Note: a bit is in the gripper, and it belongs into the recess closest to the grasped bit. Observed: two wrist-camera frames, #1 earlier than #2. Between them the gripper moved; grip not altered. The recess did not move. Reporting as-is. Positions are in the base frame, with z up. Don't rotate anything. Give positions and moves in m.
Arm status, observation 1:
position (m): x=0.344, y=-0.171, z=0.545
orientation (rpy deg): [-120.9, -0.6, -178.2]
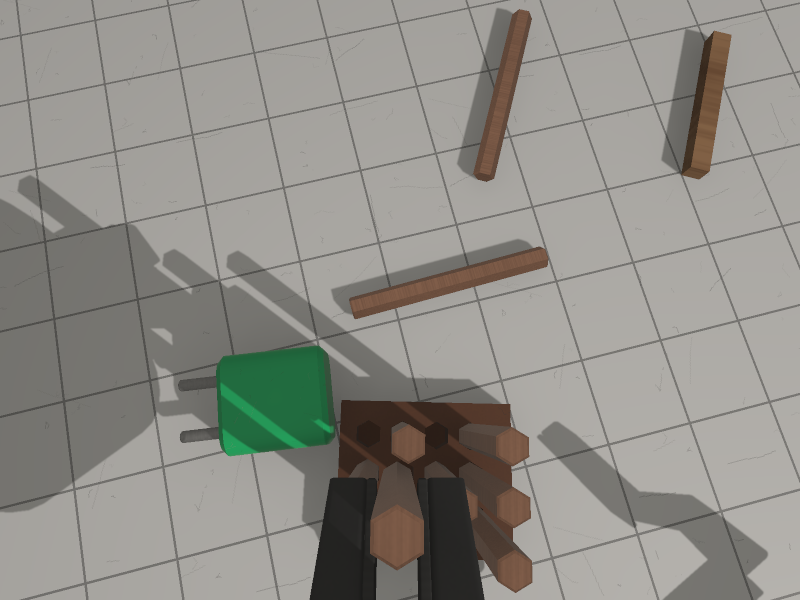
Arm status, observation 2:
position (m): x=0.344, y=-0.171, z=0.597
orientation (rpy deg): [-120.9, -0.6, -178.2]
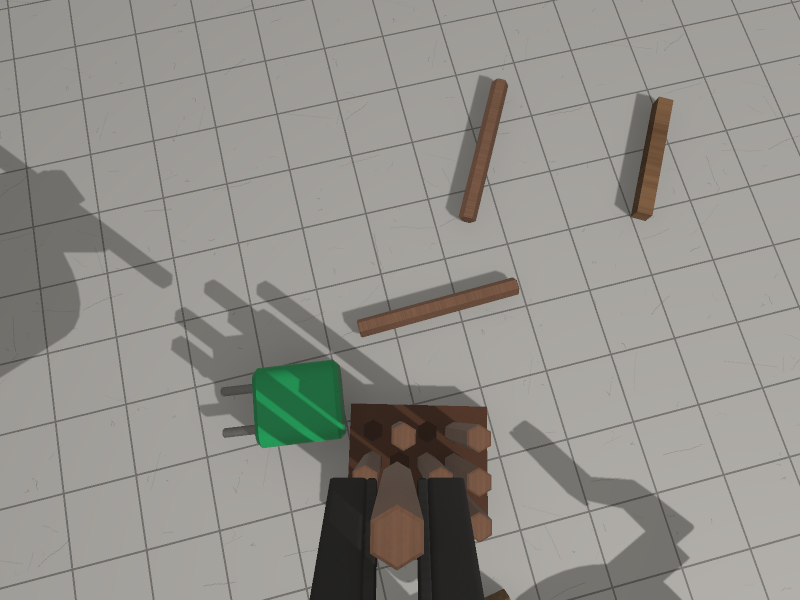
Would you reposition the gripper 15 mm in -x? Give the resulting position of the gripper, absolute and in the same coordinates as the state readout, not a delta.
x=0.329, y=-0.171, z=0.597
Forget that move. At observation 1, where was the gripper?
x=0.344, y=-0.171, z=0.545
